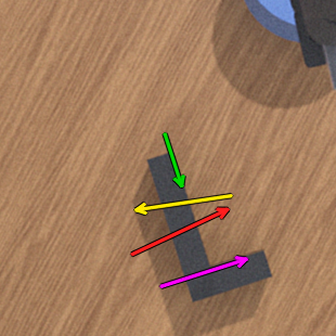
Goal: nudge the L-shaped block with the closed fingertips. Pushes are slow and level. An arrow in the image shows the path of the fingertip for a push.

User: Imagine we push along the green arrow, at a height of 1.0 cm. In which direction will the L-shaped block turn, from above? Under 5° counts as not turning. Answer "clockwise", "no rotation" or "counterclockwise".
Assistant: no rotation
